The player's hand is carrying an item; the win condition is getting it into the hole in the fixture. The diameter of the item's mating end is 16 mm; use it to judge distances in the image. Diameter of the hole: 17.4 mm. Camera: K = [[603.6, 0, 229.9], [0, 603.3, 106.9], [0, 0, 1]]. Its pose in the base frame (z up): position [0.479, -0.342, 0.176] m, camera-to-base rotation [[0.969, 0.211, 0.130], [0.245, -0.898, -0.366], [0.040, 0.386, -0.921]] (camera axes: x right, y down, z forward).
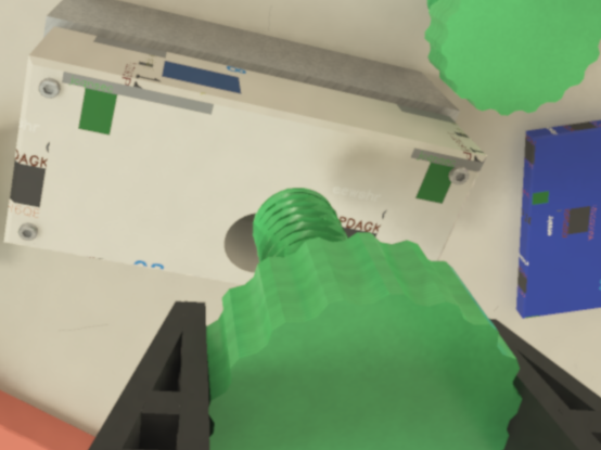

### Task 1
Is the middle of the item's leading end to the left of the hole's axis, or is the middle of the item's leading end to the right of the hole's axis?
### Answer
right
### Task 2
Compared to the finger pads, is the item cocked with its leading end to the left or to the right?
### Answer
left
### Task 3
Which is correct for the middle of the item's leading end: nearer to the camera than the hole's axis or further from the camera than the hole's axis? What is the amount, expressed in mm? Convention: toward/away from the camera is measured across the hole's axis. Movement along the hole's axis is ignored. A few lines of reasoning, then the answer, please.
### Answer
Leading end at (293, 222), hole at (260, 243)
Gap along the axis ≈ 25.6 mm
Pushed straight in, it lands at (278, 158)
Its miss has a component of 80.1 px nearer to the camera
Scale that way ≈ 3.69 px/mm
Offset = 80.1 / 3.69 = 21.7 mm
=> 21.7 mm nearer
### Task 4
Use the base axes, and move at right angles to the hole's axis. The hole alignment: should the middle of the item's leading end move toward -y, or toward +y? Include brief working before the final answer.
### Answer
Move to the right ≈ -7.8 mm, along [0.91, 0.42, 0.00]
Move further from the camera ≈ 21.7 mm, along [0.42, -0.91, 0.00]
y: -7.8 × 0.42 + 21.7 × -0.91 = -23.0 mm
=> -y
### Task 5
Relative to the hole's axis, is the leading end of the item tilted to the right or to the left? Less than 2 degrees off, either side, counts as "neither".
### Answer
left
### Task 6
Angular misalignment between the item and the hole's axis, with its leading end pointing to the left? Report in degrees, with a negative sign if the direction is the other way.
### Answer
3
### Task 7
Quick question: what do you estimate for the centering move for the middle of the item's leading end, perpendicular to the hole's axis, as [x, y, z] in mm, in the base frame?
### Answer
[2.0, -23.0, 0.0]
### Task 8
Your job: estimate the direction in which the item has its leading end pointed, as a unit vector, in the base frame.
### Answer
[-0.05, -0.03, -1.00]
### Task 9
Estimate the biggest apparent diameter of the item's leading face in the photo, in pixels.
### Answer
78
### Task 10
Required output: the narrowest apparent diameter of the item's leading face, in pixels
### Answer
65
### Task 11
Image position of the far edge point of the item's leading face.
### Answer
(299, 254)
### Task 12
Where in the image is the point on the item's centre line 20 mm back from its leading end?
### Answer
(318, 292)
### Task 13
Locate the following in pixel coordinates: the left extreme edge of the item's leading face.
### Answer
(256, 230)
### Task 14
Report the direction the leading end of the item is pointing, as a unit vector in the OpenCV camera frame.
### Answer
[-0.09, -0.37, 0.92]
